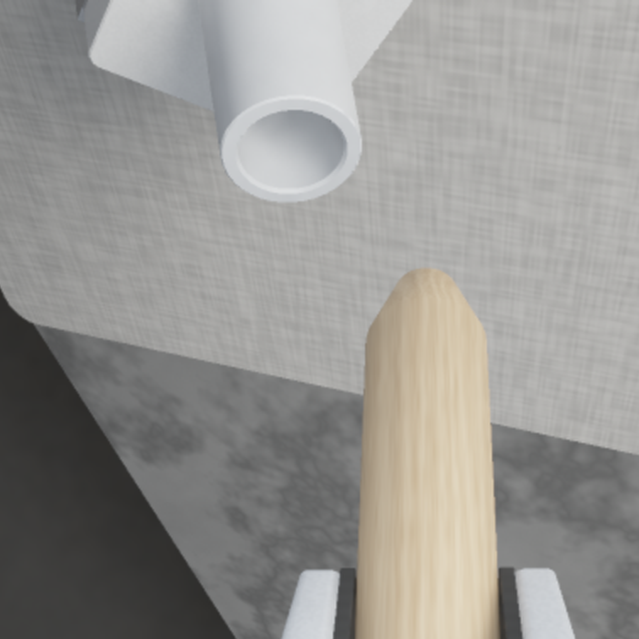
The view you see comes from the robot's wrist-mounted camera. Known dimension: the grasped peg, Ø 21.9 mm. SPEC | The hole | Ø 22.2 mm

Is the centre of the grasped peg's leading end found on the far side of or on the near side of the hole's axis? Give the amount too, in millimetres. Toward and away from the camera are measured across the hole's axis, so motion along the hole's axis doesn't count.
near side, 11.1 mm
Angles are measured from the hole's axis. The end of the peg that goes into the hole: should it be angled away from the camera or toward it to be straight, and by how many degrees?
Toward the camera, 16°
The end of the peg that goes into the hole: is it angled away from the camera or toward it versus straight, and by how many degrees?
Away from the camera, 16°
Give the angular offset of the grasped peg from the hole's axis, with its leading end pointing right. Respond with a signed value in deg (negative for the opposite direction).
9
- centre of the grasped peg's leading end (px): [425, 293]
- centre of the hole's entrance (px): [292, 154]
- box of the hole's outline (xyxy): [239, 112, 344, 191]
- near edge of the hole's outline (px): [281, 113]
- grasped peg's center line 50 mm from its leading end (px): [426, 514]
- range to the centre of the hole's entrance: 21.2 cm
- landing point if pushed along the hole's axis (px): [388, 94]
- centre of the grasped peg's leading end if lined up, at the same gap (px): [323, 344]
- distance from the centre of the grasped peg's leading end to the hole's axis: 24.0 mm
